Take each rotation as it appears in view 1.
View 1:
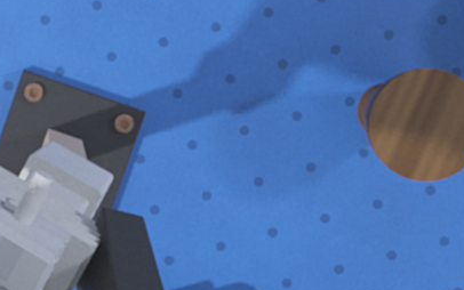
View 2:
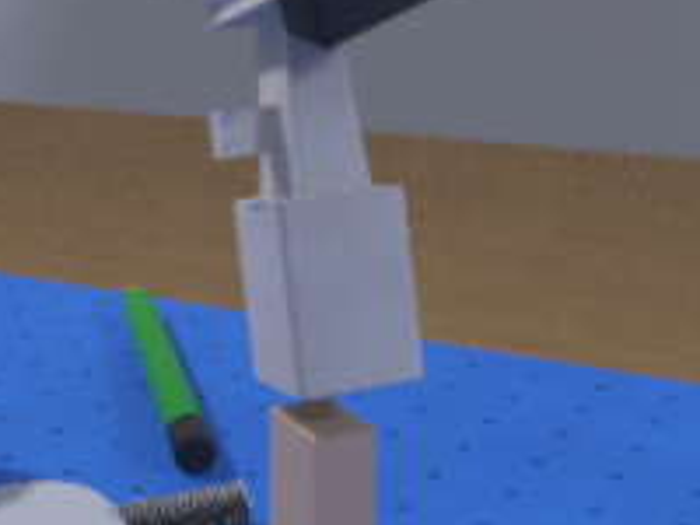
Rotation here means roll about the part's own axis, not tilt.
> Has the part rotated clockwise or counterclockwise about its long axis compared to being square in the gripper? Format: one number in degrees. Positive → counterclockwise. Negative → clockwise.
-11.4
